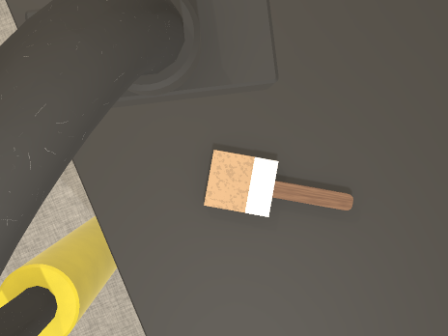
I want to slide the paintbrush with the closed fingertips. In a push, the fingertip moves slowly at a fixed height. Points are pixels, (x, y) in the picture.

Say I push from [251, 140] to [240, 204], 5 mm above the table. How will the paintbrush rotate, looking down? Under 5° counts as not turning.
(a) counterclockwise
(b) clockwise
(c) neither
a
